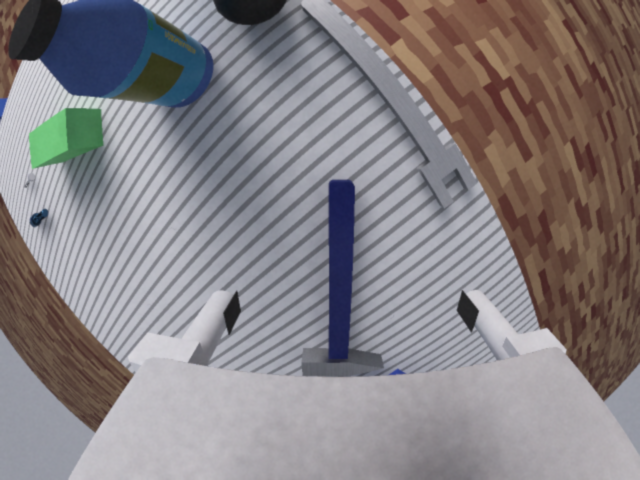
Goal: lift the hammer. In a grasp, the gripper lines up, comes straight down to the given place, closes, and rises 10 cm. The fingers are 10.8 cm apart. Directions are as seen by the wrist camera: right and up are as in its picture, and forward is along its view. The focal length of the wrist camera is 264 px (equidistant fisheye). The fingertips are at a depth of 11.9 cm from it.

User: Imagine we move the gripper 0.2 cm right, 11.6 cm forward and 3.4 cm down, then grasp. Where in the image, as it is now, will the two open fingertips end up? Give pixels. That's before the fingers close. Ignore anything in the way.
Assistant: (280, 308) and (397, 309)

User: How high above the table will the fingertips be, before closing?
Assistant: 0.6 cm

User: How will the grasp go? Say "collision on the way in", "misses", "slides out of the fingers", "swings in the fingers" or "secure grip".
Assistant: secure grip

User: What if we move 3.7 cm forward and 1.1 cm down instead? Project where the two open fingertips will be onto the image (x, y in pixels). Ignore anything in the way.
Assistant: (257, 304) and (429, 304)

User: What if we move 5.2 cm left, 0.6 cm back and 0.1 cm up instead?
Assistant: (145, 293) and (359, 306)

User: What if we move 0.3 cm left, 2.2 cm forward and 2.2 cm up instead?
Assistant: (244, 253) and (437, 254)

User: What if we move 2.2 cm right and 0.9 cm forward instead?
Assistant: (286, 298) and (482, 293)
